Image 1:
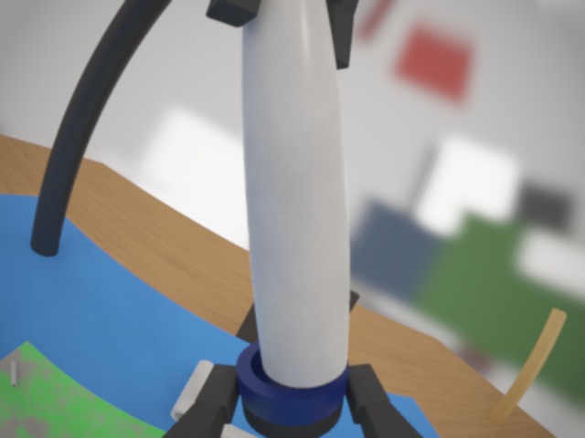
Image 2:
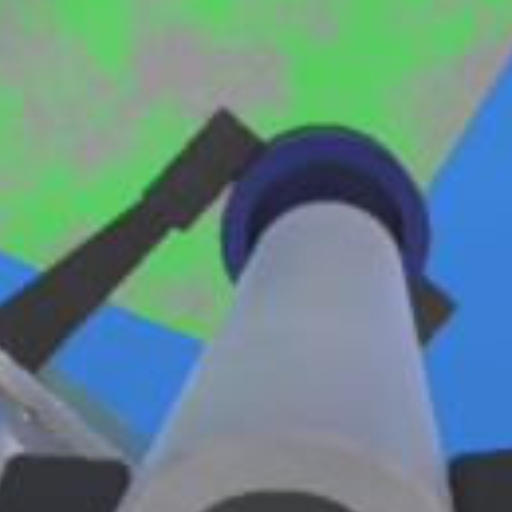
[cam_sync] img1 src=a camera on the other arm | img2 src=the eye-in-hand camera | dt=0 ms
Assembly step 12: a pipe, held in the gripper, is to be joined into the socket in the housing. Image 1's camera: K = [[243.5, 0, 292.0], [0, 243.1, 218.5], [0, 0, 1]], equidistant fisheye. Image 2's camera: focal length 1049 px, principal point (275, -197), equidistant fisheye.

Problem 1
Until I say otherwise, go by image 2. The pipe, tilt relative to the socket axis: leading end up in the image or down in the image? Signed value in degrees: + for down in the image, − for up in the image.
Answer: 1
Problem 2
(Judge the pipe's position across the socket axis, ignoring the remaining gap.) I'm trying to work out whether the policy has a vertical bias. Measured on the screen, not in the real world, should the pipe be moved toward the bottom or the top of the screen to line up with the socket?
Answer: Top
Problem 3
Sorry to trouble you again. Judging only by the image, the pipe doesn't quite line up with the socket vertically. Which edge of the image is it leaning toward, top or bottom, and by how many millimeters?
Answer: Bottom, 6.0 mm
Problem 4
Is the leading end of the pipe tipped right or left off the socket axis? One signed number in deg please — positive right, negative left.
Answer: 3
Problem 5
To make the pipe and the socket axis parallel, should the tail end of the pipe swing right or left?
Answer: right
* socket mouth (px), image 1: (292, 361)
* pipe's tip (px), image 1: (304, 359)
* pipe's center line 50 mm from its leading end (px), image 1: (296, 202)
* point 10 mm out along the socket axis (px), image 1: (292, 338)
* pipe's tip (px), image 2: (326, 274)
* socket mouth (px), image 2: (325, 238)
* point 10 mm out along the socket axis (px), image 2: (327, 249)
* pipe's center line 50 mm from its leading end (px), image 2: (315, 351)
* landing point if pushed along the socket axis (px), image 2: (325, 269)
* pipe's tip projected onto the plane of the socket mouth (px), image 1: (304, 369)
